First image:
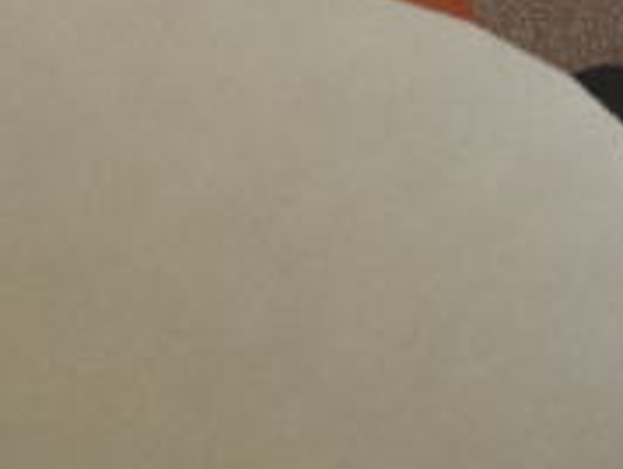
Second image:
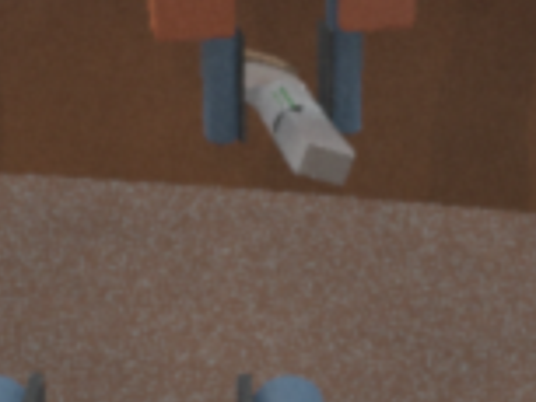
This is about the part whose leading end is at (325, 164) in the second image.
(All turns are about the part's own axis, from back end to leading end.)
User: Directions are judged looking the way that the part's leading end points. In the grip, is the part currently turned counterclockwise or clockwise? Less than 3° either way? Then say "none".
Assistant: counterclockwise
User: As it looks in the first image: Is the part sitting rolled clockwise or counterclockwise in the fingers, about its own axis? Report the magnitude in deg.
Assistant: counterclockwise, 20°
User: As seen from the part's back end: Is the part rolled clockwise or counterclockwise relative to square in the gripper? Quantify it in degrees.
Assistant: counterclockwise, 20°
